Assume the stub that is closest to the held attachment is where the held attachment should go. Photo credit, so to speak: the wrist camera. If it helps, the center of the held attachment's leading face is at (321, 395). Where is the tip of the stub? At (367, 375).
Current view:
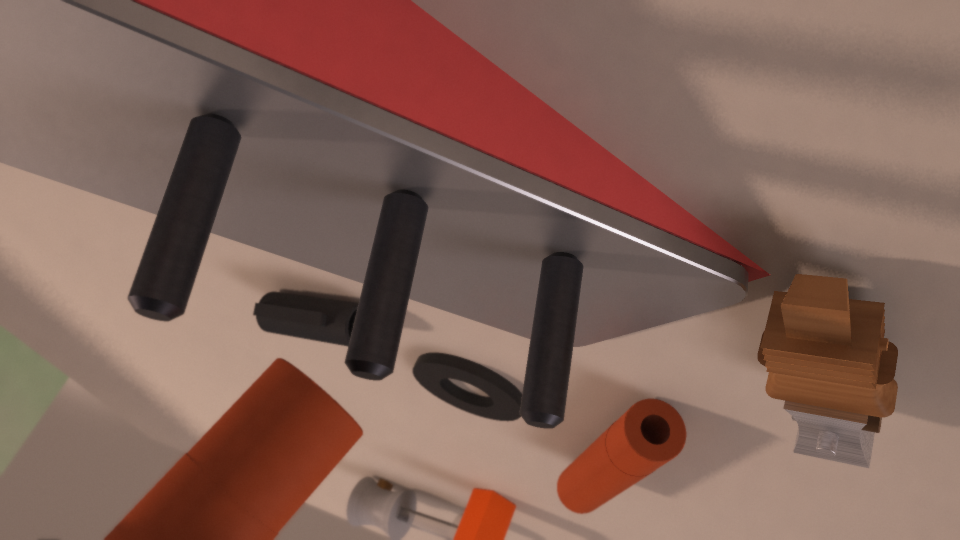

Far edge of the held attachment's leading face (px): (321, 403)
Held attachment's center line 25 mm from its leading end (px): (204, 524)
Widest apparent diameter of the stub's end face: 32 px
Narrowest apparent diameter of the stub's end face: 7 px
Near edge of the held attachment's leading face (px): (320, 386)
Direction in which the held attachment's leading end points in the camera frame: [0.62, -0.70, 0.35]
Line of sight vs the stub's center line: 77.9 degrees
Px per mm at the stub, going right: 6.2
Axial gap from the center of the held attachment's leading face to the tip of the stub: 5 mm
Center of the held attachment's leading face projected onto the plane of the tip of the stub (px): (328, 366)
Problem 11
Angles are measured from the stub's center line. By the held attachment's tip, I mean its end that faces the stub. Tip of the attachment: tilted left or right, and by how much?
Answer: Right by 28.9°
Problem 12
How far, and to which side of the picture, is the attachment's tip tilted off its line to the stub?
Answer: 28.9° to the right
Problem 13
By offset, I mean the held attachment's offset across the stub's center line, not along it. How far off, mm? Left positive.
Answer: 6 mm
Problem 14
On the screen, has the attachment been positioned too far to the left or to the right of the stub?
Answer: It has been positioned too far to the left.
